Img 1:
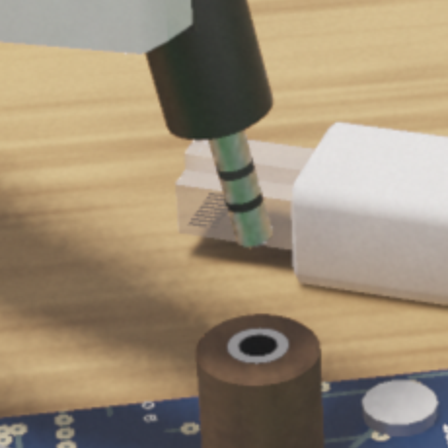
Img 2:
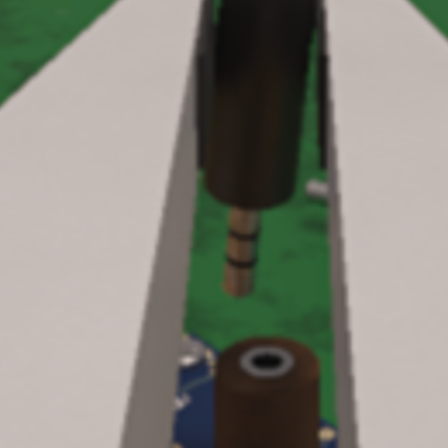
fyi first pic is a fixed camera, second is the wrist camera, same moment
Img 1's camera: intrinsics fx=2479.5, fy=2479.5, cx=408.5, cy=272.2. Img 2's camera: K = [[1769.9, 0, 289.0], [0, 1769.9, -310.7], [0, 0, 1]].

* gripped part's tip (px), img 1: (255, 240)
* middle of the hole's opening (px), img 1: (258, 346)
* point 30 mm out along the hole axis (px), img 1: (243, 64)
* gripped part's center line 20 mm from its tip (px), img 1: (203, 54)
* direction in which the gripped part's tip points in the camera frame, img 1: [0.20, 0.83, 0.52]
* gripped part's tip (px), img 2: (238, 290)
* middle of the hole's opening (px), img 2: (267, 361)
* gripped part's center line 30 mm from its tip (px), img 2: (262, 51)
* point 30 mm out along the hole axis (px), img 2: (266, 106)
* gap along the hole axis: 0.95 cm
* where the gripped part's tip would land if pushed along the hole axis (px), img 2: (238, 371)
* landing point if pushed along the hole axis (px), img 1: (259, 325)

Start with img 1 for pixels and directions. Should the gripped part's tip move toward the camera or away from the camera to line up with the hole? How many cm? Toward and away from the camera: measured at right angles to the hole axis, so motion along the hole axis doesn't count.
toward, 0.36 cm

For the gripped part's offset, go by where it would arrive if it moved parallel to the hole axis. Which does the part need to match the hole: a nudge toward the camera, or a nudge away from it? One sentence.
It needs a nudge toward the camera.

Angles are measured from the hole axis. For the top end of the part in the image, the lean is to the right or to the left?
left

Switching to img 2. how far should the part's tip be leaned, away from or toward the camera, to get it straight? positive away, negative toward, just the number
-10°
